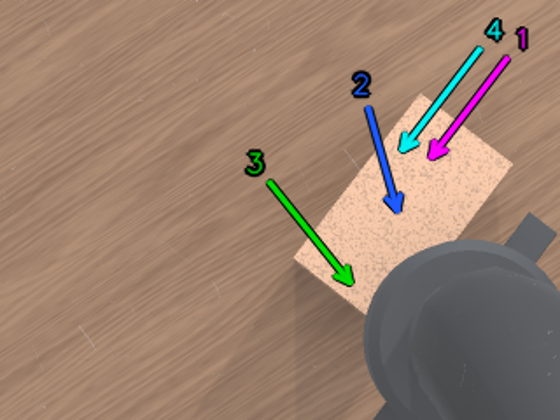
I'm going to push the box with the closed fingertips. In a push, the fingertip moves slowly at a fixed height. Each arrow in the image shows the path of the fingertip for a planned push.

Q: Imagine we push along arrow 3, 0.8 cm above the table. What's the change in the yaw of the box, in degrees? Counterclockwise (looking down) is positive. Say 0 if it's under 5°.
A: 23

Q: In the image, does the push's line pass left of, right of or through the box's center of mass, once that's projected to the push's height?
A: Left of it

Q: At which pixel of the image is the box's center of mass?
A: (399, 214)

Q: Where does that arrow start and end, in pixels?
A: From (269, 182) to (350, 282)
